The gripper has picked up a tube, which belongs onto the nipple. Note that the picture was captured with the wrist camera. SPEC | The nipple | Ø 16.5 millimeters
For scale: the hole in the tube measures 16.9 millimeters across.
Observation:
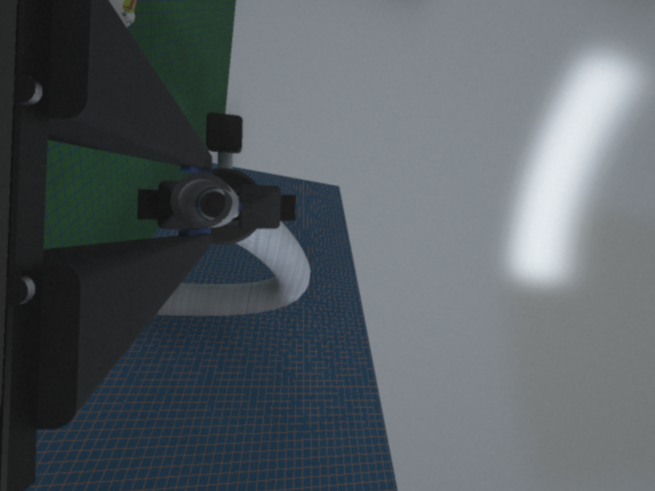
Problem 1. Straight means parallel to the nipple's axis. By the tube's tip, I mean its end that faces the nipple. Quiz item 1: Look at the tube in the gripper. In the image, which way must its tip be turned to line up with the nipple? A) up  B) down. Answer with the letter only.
A
